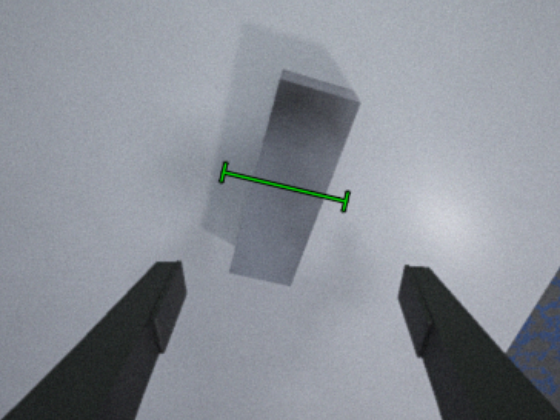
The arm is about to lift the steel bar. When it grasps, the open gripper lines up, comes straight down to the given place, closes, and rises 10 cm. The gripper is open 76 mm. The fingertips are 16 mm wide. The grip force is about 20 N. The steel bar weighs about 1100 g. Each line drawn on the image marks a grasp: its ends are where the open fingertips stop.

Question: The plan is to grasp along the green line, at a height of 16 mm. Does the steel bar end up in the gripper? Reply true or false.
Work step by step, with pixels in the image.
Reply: Open fingertips: (223, 172) and (345, 201)
Way in: clear.
The fingers overlap it by 9 mm from their tips.
Width at the pads: 42 mm
Once gripped, the pads press on it head-on.
Weight: about 1100 g
Center of mass: (286, 187), 2 mm horizontally from the middle of where it's gripped
The pads can hold that.
Answer: true
